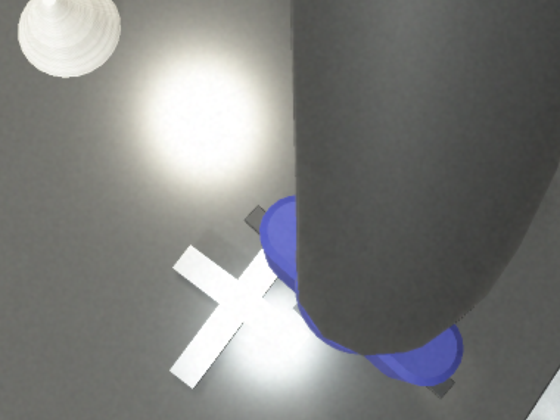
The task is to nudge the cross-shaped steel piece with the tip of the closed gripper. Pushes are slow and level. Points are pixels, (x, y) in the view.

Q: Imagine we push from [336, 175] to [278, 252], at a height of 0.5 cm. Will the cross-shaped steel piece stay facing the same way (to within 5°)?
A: Yes.
